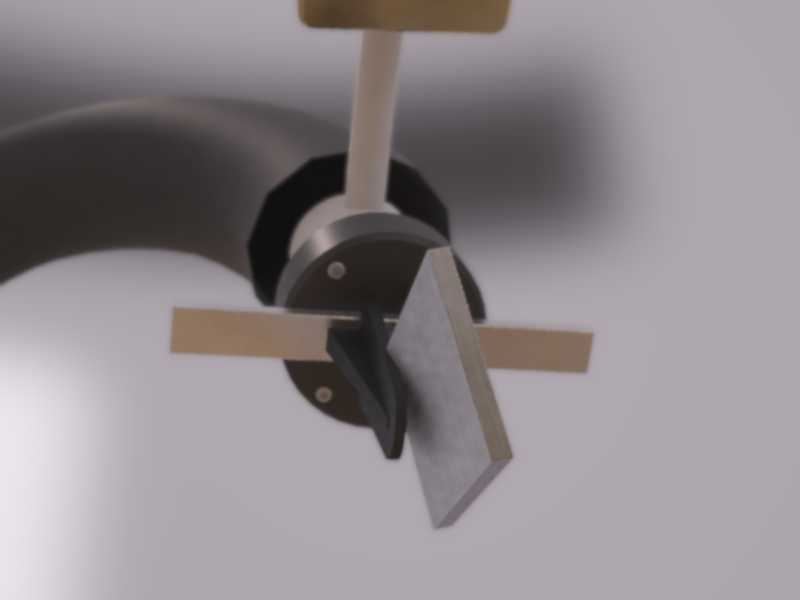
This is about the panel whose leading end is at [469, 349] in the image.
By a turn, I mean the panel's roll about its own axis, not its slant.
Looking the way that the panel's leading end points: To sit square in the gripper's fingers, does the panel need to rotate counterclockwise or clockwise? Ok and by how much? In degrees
Counterclockwise, 13.9°
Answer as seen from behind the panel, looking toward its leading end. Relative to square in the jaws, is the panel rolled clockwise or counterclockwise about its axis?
Clockwise
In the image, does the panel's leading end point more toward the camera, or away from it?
Toward
